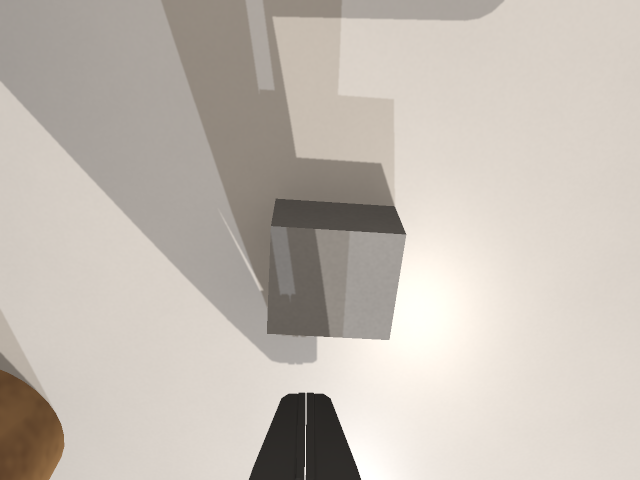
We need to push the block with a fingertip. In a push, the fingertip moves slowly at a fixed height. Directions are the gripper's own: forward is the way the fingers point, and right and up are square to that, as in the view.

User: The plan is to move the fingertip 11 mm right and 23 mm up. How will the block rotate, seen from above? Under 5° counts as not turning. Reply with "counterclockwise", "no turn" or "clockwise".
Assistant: counterclockwise
